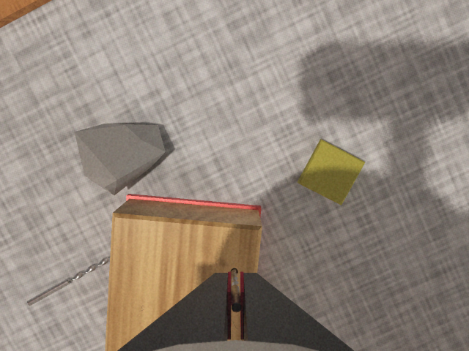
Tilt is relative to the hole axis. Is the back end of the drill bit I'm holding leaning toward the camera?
Yes.
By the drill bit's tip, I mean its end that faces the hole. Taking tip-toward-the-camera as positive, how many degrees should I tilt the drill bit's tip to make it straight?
9 degrees
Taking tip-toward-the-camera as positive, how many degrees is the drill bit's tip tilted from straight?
-9 degrees
